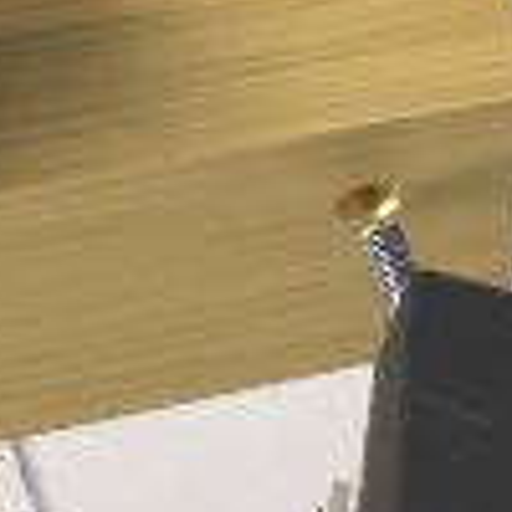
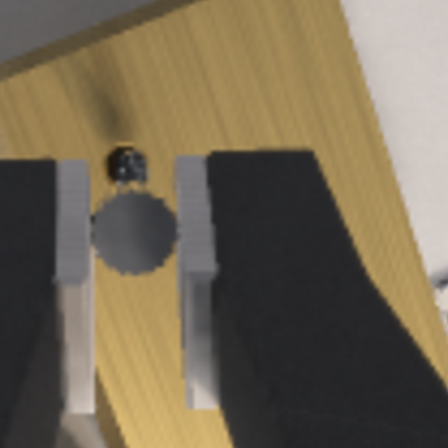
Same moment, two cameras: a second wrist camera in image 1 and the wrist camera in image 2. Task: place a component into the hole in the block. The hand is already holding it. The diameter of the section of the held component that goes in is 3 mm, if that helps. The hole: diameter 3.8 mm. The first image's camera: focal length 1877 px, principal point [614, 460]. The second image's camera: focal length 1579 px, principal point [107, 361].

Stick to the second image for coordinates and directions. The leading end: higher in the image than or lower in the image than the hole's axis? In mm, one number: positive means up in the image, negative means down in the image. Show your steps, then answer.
Leading end at [131, 165], hole at [125, 165]
Gap along the axis ≈ 2.6 mm
Pushed straight in, it lands at [125, 162]
Its miss has a component of 3.1 px up in the image
Scale that way ≈ 10.37 px/mm
Offset = 3.1 / 10.37 = 0.3 mm
Final answer: 0.3
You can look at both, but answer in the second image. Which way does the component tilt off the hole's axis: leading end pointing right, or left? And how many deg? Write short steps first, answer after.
Leading end at [131, 165]
20 mm back along its center line: [133, 217]
If it were straight, that would be at [189, 188]
The difference has a component of 53.9 px left
At about 11.62 px/mm, that's 53.9 / 11.62 = 4.6 mm
Its tail end leans asin(4.6 / 20) = 13° that way, so its leading end points right
Final answer: right, 13 degrees
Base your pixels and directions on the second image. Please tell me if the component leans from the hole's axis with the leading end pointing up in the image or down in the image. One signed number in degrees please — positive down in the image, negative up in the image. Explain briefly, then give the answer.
Leading end at [131, 165]
20 mm back along its center line: [133, 217]
If it were straight, that would be at [189, 188]
The difference has a component of 28.2 px down in the image
At about 11.99 px/mm, that's 28.2 / 11.99 = 2.4 mm
Its tail end leans asin(2.4 / 20) = 7° that way, so its leading end points up in the image
Final answer: -7
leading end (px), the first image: [382, 235]
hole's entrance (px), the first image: [368, 202]
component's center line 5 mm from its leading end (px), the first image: [398, 288]
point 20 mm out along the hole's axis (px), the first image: [445, 465]
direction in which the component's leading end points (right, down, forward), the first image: [-0.29, -0.77, 0.57]
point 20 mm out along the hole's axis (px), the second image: [181, 188]
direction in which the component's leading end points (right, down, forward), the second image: [0.01, -0.33, 0.94]
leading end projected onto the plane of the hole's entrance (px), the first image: [372, 202]
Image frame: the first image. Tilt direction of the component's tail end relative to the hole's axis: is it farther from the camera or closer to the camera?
closer
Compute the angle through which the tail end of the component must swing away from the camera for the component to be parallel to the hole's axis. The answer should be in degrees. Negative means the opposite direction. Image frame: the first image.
15
